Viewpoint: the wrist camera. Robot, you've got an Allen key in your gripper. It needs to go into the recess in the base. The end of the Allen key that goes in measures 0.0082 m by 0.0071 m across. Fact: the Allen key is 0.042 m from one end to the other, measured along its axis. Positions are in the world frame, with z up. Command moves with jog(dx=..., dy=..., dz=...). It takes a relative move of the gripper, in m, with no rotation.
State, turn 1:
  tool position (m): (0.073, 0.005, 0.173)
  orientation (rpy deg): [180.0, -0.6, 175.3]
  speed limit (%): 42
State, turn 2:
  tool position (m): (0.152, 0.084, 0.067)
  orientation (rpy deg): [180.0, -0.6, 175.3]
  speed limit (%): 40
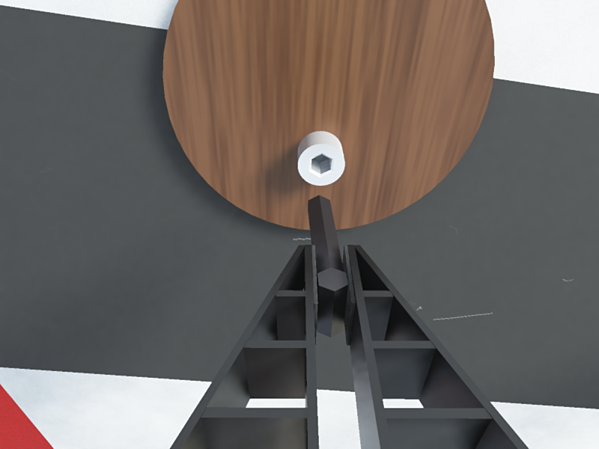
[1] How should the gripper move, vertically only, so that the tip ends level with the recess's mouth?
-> jog(dx=0.000, dy=0.000, dz=-0.023)
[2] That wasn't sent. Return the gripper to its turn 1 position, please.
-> jog(dx=-0.079, dy=-0.079, dz=0.106)
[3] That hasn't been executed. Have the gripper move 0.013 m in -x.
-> jog(dx=-0.013, dy=0.000, dz=0.000)
